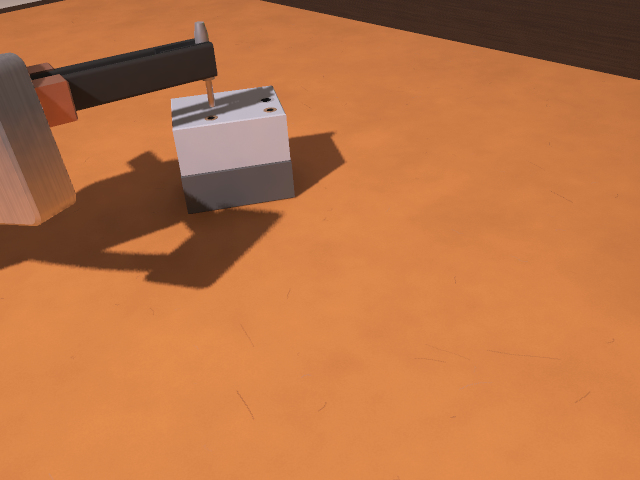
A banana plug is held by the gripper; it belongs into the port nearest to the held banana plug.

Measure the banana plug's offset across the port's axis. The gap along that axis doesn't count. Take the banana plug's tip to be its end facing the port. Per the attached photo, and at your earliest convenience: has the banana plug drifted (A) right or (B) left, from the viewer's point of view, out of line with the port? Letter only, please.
A

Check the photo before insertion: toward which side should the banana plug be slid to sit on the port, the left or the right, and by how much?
The left, 1.9 mm
